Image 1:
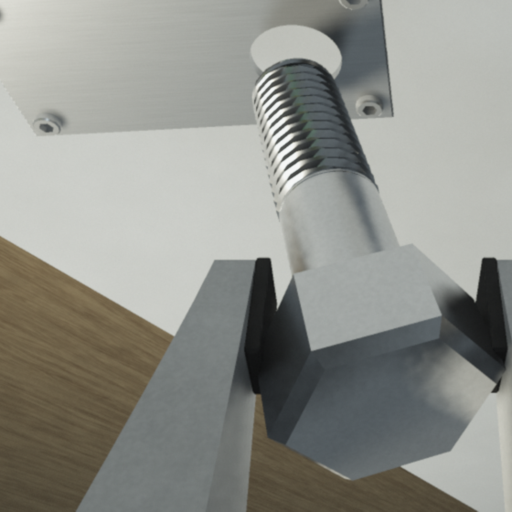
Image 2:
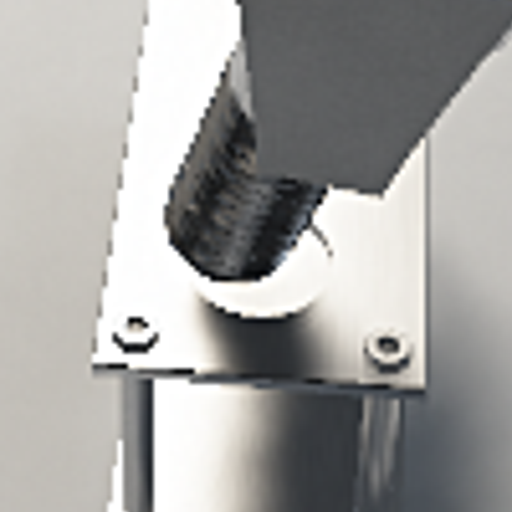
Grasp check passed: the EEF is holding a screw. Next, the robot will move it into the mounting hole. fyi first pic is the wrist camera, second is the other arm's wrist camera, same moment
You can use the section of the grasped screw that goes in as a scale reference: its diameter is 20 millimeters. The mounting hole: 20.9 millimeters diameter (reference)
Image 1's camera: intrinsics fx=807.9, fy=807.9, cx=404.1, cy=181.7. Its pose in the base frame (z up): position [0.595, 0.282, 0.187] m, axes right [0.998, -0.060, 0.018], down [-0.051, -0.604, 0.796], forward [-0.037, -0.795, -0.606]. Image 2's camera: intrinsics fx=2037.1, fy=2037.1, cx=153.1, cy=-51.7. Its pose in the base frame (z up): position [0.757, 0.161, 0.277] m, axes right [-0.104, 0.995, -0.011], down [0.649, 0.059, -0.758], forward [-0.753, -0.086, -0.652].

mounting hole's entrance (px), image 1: [295, 59]
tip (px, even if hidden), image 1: [294, 94]
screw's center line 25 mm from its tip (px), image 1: [314, 157]
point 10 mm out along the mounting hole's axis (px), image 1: [293, 91]
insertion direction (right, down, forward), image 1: [-0.02, -0.80, 0.61]
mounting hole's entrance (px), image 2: [260, 258]
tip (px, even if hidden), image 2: [228, 223]
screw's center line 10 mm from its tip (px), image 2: [244, 192]
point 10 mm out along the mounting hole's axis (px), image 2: [261, 211]
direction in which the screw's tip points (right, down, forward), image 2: [-0.19, 0.53, 0.83]
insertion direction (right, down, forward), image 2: [0.01, 0.76, 0.65]
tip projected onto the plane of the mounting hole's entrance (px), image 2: [228, 253]
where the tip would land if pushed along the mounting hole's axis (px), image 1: [296, 74]

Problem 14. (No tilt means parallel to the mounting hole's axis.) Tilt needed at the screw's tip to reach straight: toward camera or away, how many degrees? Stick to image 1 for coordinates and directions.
Toward, 17°

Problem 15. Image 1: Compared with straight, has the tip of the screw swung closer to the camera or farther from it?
farther

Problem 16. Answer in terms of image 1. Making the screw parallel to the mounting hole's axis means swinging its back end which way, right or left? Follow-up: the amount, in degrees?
11° left

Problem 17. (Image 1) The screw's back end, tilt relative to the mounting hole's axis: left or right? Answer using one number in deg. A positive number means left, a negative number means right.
-11

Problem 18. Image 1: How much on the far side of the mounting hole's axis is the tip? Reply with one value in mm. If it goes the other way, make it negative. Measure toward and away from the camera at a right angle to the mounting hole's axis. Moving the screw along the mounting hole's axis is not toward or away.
5

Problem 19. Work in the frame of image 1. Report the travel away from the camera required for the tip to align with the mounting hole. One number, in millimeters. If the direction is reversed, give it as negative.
-5
